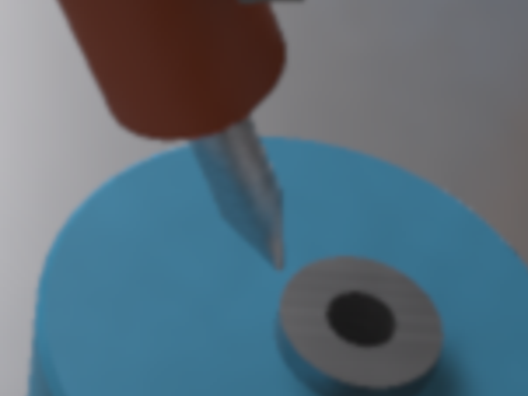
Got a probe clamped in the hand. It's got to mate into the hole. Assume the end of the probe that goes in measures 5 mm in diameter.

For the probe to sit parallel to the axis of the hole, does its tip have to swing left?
yes
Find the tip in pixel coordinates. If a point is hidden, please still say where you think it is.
[279, 267]
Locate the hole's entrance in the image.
[361, 319]
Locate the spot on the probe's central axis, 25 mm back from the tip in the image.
[178, 32]
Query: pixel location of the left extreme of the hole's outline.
[326, 309]
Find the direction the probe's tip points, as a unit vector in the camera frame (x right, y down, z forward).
[0.37, 0.76, 0.53]
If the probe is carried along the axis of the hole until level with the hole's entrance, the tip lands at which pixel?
[269, 311]
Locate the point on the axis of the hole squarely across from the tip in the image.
[373, 275]
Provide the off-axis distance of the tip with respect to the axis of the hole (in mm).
7.3 mm
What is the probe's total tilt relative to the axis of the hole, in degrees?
25°
